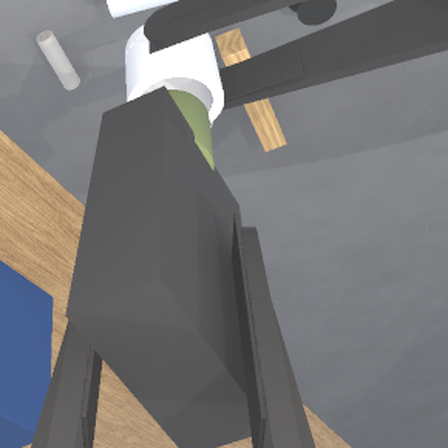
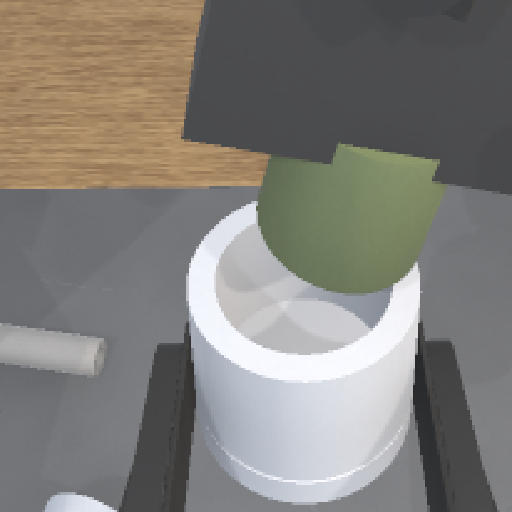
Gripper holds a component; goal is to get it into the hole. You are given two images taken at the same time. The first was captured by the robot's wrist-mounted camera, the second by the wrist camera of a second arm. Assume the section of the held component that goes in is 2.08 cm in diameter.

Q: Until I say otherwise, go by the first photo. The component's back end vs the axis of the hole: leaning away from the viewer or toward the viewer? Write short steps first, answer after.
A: If it were straight, the component would be seen about 50° from end-on
It's seen about 37° from end-on
Its back end leans 50 - 37 = 13° toward the viewer, so its leading end points away from the viewer
Answer: Toward
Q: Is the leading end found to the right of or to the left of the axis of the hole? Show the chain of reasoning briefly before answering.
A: Leading end at (173,118), hole at (176,103)
Gap along the axis ≈ 8.8 mm
Pushed straight in, it lands at (170,95)
Its miss has a component of 4.4 px to the left
Scale that way ≈ 3.29 px/mm
Offset = 4.4 / 3.29 = 1.3 mm
Answer: Left
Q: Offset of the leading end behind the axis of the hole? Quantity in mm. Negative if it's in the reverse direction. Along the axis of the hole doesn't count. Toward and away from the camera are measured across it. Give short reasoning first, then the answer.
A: The first photo: leading end at (173,118), hole at (176,103)
The second photo: leading end at (336,227), hole at (303,276)
Let g be the gap along the axis, d the offset away from the first photo's camera, and s the offset to the right in the first photo
s ≈ -1.3 mm
In the first photo it looks 4.0 mm out along the axis: 0.75 g + 0.66 d = 4.0
In the second photo it looks 4.1 mm across the axis (right is positive): -0.93 d - 0.36 s = 4.1
Solving: g = 8.8 mm, d = -3.9 mm
Answer: -3.9
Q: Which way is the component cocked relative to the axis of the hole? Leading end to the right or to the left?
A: Right
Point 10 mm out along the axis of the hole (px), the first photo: (179,129)
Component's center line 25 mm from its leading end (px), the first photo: (173,181)
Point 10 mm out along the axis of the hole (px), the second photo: (303,219)
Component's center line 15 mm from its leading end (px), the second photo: (368,136)
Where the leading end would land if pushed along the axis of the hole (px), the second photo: (335,277)
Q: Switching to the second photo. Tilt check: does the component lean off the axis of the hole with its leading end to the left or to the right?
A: Left
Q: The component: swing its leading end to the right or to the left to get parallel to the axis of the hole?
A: Right
